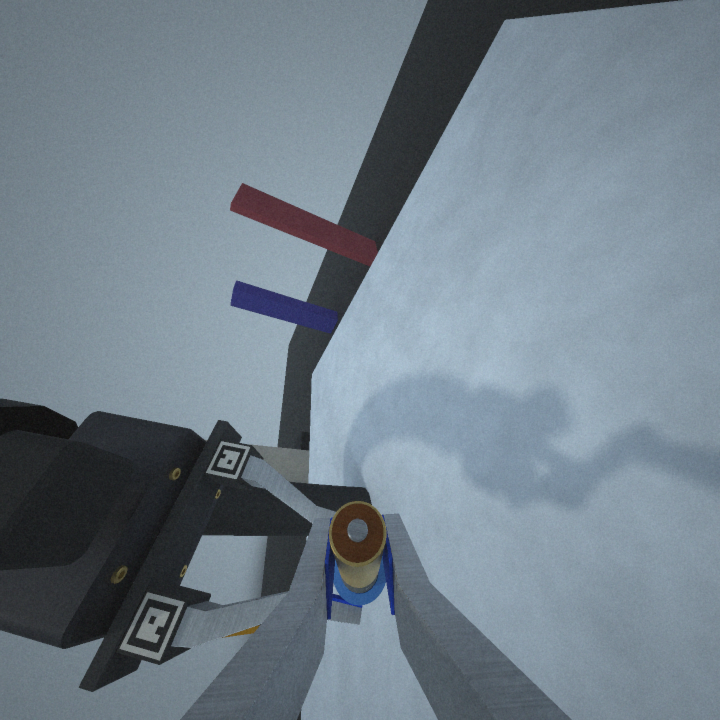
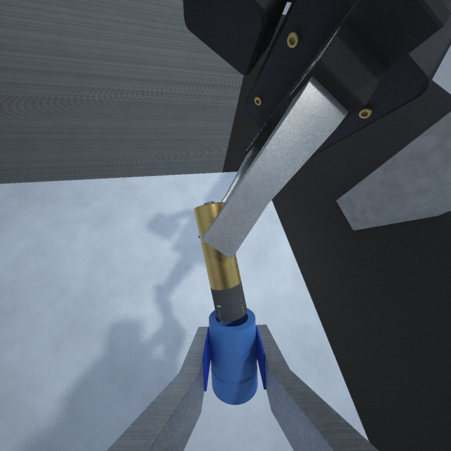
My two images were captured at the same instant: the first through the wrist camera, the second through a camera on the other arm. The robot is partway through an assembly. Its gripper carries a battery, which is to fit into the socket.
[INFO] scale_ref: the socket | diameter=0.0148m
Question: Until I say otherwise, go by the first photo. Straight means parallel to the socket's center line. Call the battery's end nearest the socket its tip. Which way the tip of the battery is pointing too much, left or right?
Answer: It points too much to the left.

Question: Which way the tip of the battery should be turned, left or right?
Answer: It should be turned to the right.

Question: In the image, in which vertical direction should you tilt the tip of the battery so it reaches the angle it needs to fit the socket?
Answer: Up
